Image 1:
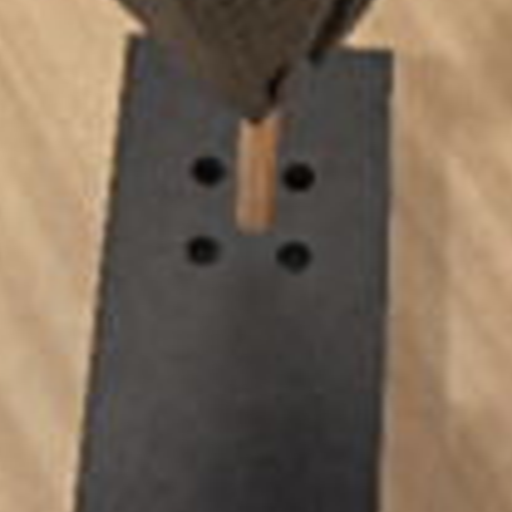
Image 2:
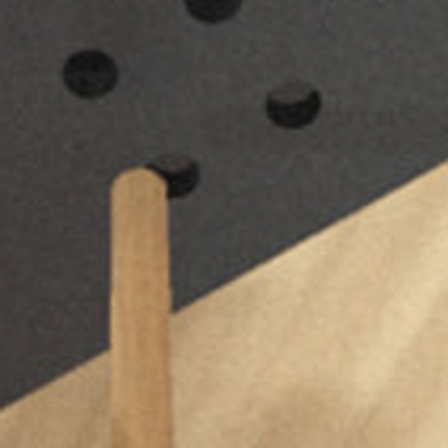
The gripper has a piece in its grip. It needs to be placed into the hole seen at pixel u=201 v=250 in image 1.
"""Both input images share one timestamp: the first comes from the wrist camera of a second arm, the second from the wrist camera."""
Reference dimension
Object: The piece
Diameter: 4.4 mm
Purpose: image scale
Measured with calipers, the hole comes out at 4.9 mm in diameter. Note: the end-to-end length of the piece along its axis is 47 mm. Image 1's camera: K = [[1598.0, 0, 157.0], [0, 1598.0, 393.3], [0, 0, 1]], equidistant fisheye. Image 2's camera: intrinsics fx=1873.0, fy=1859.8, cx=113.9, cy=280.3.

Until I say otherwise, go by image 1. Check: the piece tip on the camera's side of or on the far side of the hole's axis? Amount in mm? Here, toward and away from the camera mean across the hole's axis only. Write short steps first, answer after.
Image 1: tip at [253, 217], hole at [201, 250]
Image 2: tip at [139, 190], hole at [90, 74]
Let g be the gap along the axis, d the offset away from image 1's camera, and s the offset to the right in image 1
s ≈ 6.8 mm
In image 1 it looks 4.3 mm out along the axis: 0.46 g + 0.89 d - 0.03 s = 4.3
In image 2 it looks 9.4 mm out along the axis: 0.48 g - 0.56 d + 0.68 s = 9.4
Solving: g = 9.9 mm, d = -0.1 mm
Answer: 0.1 mm to the camera's side
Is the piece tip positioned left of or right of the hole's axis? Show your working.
Tip at [253, 217], hole at [201, 250]
Gap along the axis ≈ 10.0 mm
Pushed straight in, it lands at [251, 252]
Its miss has a component of 50.0 px right
Scale that way ≈ 7.4 px/mm
Offset = 50.0 / 7.4 = 6.8 mm
Answer: right
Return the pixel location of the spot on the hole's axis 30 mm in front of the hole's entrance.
[201, 135]
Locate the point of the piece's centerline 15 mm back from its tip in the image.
[257, 158]
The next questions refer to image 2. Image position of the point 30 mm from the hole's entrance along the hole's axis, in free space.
[84, 274]
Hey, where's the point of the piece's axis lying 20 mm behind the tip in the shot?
[141, 334]
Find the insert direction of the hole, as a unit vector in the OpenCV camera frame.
[0.00, -0.57, 0.82]
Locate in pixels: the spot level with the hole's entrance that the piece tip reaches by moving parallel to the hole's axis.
[138, 128]
